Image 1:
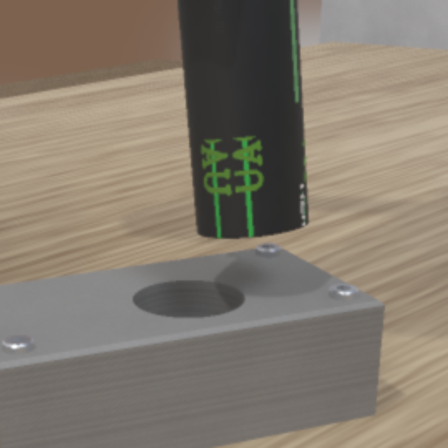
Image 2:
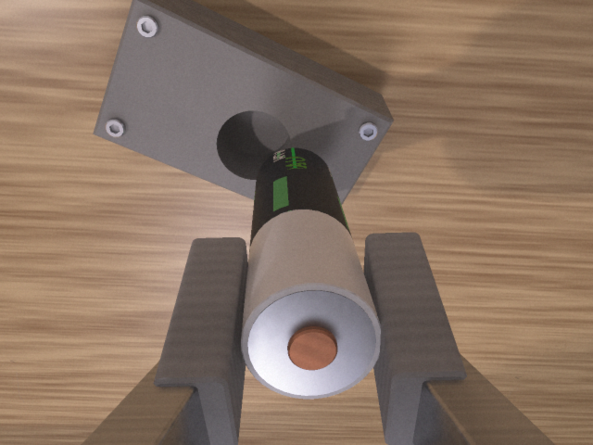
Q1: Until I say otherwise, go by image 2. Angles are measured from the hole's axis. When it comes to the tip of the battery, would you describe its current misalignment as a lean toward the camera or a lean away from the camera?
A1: Away
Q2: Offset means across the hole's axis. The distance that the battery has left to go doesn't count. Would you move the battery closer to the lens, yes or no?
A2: Yes
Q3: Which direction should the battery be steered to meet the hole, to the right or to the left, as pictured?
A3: It should be steered to the left.
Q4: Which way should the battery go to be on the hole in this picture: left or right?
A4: left
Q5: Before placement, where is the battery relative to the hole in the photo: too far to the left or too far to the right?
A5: It's too far to the right.
